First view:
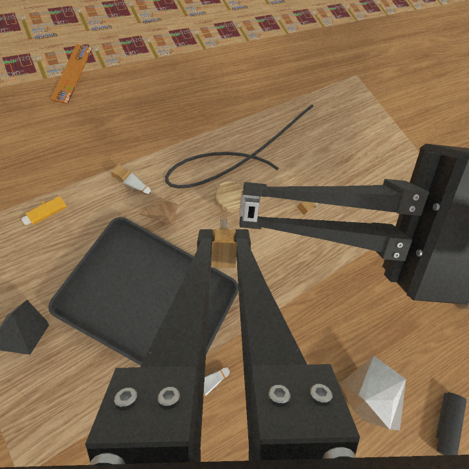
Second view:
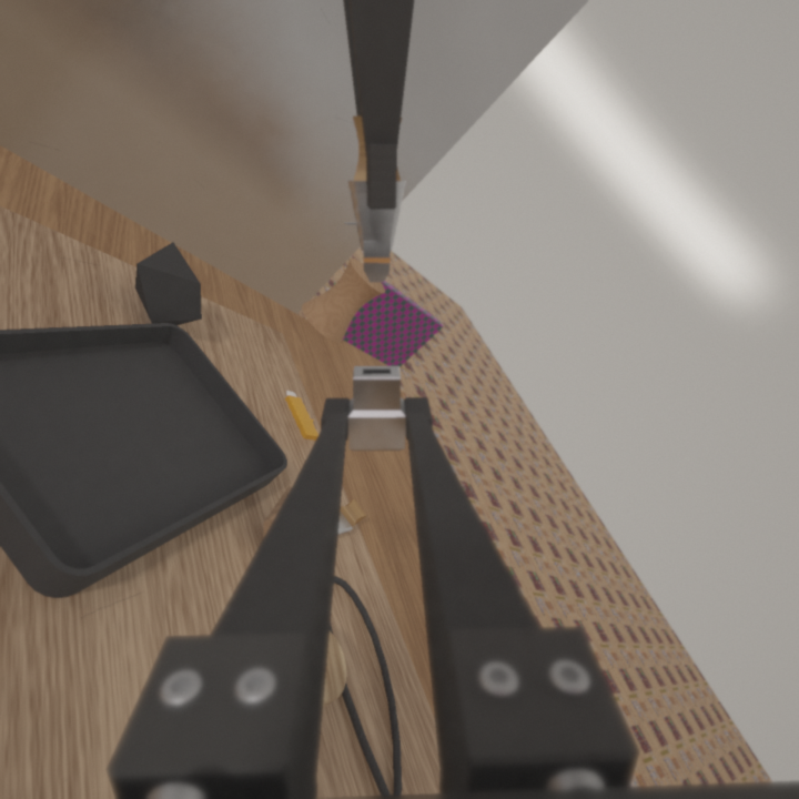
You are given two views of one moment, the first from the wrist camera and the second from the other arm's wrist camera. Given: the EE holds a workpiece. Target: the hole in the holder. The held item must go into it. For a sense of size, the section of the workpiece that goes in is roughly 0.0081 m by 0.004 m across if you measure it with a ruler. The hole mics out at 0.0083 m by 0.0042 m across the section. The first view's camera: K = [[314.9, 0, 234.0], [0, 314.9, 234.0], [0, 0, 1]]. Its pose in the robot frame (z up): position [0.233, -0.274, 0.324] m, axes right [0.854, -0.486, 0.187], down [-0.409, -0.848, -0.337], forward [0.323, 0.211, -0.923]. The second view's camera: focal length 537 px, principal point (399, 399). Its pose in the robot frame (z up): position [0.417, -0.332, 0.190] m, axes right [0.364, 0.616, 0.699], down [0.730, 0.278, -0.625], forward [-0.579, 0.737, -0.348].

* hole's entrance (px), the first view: (251, 212)
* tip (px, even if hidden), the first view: (223, 221)
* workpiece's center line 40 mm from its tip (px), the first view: (223, 250)
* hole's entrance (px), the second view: (376, 371)
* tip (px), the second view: (376, 281)
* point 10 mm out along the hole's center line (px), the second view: (376, 339)
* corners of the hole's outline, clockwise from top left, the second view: (362, 369), (390, 369), (391, 374), (362, 374)
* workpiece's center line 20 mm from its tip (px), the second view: (376, 213)
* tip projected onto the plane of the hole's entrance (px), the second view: (376, 350)
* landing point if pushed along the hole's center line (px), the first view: (223, 209)
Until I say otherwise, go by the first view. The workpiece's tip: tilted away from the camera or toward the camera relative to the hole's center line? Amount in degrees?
0°
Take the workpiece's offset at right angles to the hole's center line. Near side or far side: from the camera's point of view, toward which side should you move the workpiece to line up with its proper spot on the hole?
Far side
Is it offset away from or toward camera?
Toward
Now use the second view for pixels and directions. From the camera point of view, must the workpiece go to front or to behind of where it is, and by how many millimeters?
To front, 19.0 mm
